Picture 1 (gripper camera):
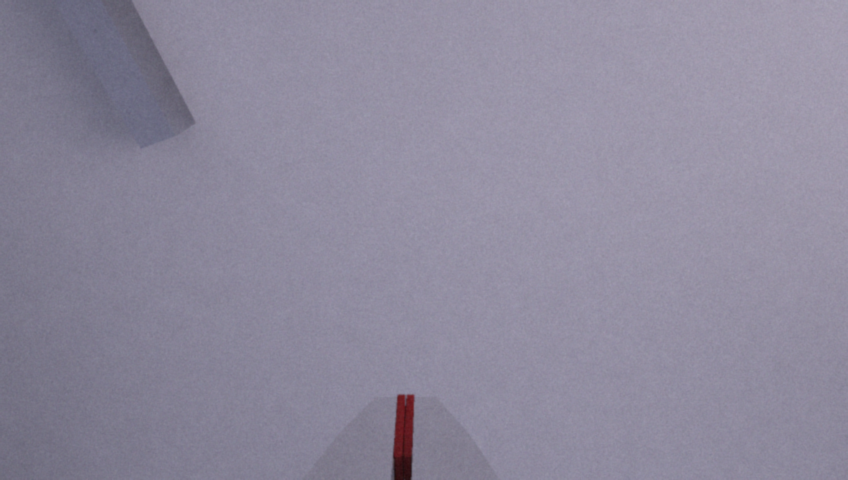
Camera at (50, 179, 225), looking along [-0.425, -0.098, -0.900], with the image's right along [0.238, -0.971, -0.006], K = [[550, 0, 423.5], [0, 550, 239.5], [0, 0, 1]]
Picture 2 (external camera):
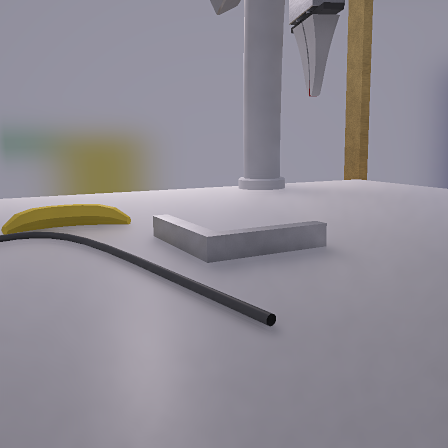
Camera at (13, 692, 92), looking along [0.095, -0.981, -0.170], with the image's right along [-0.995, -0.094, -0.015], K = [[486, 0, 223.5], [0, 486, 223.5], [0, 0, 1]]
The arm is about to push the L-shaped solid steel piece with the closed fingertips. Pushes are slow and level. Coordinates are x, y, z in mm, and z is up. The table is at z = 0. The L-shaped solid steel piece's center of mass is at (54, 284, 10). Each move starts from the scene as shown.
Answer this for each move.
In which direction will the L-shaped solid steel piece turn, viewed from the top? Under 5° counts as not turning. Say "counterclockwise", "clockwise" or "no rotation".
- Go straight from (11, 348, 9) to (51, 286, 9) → no rotation
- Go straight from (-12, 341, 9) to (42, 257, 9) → counterclockwise
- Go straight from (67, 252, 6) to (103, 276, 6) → counterclockwise
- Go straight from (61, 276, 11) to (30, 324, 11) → no rotation
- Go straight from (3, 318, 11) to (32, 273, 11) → counterclockwise
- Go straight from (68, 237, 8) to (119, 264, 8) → counterclockwise
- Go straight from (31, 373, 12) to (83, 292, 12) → clockwise
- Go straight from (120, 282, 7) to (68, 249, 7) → clockwise
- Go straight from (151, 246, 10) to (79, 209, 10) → clockwise
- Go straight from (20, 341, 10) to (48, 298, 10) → no rotation
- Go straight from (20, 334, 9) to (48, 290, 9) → no rotation
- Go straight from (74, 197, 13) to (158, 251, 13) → counterclockwise
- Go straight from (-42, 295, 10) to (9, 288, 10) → counterclockwise
